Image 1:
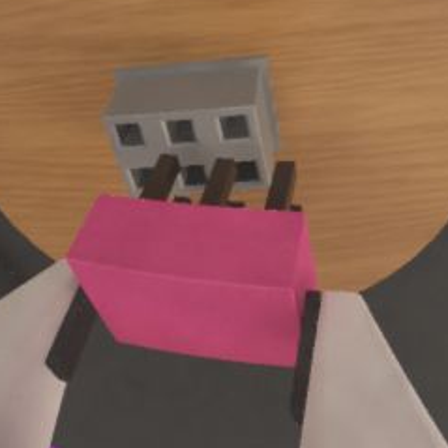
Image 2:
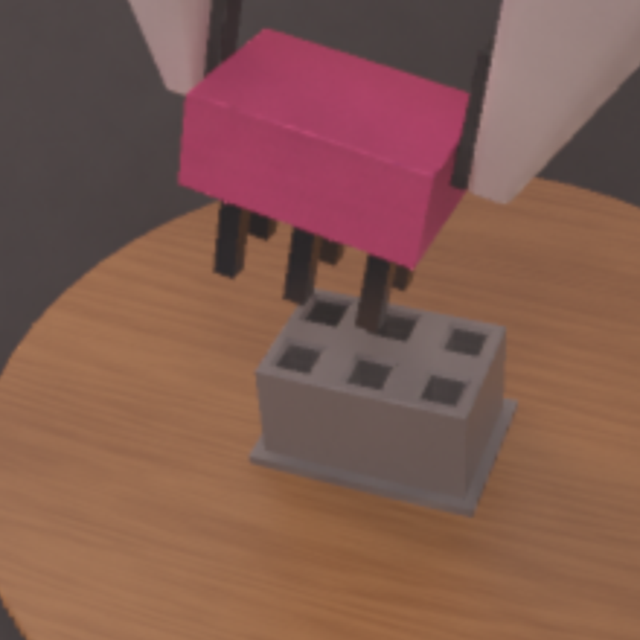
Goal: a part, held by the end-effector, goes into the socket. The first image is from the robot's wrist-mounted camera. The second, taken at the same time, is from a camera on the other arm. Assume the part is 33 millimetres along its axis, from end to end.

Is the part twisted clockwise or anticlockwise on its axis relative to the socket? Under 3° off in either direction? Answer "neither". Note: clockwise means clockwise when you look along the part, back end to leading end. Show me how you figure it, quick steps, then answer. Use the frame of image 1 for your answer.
Across its leading end, its midline runs from (169, 181) to (299, 190)
Matched to the socket, that would run from (170, 183) to (299, 188)
So it's rolled about 2° clockwise
Final answer: neither
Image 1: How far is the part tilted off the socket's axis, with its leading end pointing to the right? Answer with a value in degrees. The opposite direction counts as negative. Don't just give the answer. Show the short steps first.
Leading end at (232, 186)
30 mm back along its center line: (193, 309)
If it were straight, that would be at (220, 302)
The difference has a component of 24.2 px to the left
At about 6.17 px/mm, that's 24.2 / 6.17 = 3.9 mm
Its back end leans asin(3.9 / 30) = 7° that way, so its leading end points to the right
Final answer: 7
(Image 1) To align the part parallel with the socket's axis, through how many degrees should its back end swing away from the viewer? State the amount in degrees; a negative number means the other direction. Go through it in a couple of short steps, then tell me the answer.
Leading end at (232, 186)
30 mm back along its center line: (193, 309)
If it were straight, that would be at (220, 302)
The difference has a component of 13.6 px away from the viewer
At about 3.57 px/mm, that's 13.6 / 3.57 = 3.8 mm
Its back end leans asin(3.8 / 30) = 7° that way, so its leading end points toward the viewer
Final answer: -7
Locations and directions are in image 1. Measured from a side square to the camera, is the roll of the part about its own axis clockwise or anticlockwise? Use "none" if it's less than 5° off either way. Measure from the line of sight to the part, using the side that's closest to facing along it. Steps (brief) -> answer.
Across its leading end, its midline runs from (169, 181) to (299, 190)
Square to the camera, that would run from (168, 162) to (297, 208)
So it's rolled about 23° anticlockwise
Final answer: Anticlockwise
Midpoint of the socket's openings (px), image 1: (186, 156)
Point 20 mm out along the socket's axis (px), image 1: (171, 217)
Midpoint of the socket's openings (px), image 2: (382, 347)
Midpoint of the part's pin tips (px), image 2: (313, 276)
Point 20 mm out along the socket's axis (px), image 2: (379, 245)
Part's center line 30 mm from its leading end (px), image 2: (339, 111)
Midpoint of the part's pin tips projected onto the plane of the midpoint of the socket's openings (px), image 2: (318, 331)
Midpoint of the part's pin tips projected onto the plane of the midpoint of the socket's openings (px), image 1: (236, 154)
